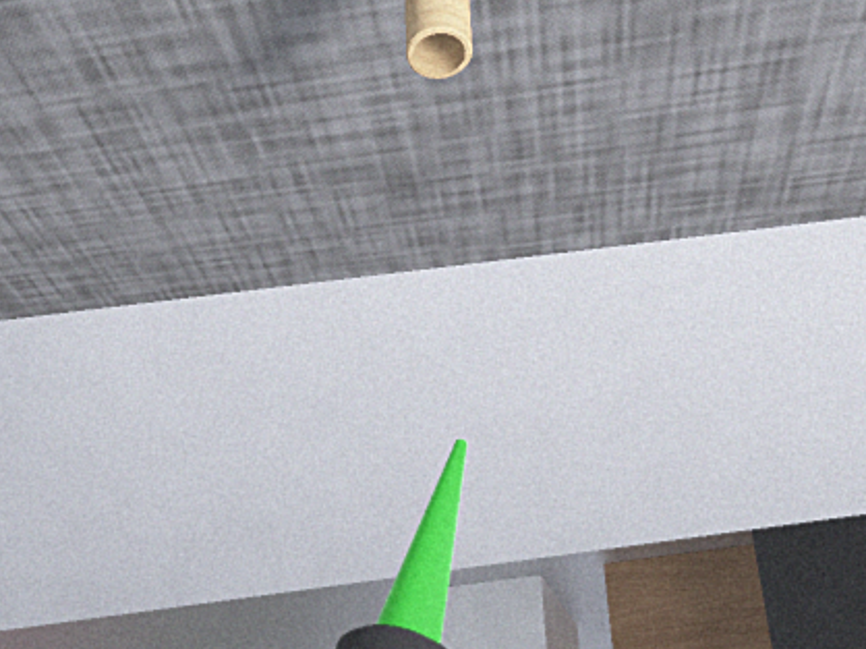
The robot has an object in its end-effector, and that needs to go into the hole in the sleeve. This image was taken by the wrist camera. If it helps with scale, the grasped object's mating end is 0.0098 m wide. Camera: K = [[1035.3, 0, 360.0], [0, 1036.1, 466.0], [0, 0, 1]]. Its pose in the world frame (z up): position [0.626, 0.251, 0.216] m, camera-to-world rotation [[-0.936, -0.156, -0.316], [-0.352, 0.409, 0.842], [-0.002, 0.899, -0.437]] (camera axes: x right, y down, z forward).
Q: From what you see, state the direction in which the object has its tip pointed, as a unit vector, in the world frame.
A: [-0.33, 0.15, -0.93]
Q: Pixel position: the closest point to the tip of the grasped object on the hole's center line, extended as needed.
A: (455, 443)
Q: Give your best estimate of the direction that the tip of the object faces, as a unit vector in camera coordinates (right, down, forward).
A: [0.26, -0.73, 0.64]
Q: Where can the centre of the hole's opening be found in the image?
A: (439, 54)
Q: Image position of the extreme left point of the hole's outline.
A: (412, 56)
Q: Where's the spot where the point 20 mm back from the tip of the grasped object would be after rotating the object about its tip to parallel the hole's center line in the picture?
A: (466, 563)
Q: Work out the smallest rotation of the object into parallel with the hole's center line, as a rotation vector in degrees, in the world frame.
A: [-9, -19, 0]
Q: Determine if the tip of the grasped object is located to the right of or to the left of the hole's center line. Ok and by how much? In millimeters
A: 1 mm right
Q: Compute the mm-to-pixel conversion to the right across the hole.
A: 5.2
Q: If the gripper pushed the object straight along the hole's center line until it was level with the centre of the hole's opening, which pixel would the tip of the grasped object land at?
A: (443, 53)
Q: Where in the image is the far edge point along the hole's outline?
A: (440, 74)
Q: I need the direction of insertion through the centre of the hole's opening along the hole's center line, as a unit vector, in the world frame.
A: [0.00, 0.00, -1.00]
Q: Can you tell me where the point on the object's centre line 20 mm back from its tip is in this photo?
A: (433, 541)
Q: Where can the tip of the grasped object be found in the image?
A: (461, 443)
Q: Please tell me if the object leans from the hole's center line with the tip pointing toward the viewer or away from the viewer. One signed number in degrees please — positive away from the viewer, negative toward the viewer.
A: 16.8
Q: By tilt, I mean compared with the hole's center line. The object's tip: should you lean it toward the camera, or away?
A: toward
